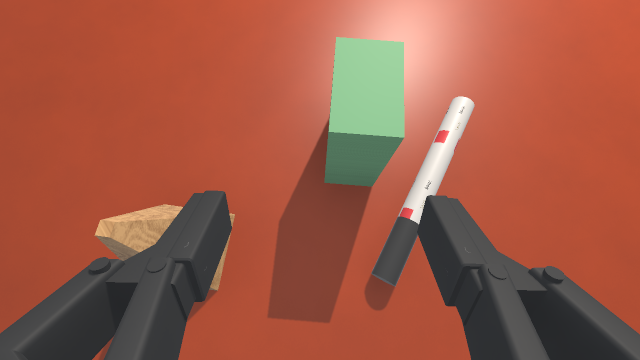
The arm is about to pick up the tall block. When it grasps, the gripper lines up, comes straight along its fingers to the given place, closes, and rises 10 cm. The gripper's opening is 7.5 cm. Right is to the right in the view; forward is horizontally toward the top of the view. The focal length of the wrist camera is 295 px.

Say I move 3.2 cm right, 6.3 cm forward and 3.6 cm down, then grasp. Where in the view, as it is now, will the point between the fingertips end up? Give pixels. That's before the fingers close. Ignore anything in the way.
(378, 115)

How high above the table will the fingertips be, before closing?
4.9 cm

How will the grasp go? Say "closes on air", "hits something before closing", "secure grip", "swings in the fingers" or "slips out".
secure grip

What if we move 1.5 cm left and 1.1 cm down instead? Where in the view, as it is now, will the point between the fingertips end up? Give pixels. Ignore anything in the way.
(289, 217)

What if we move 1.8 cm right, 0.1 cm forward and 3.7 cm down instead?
(358, 225)
